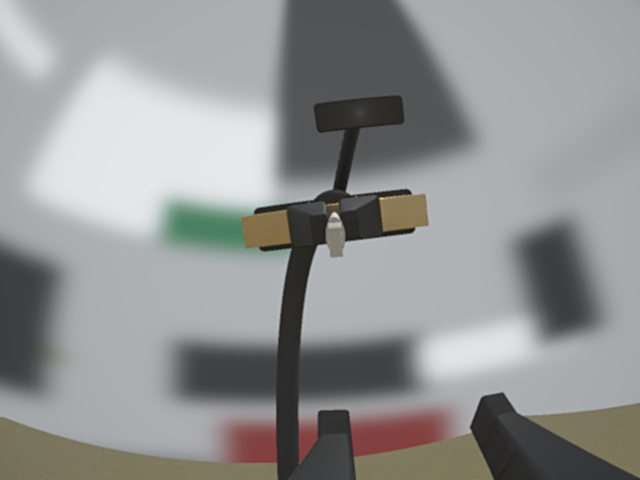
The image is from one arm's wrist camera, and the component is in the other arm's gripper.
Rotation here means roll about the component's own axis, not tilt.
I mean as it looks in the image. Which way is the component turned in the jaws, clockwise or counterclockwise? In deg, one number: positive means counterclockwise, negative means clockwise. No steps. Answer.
-4
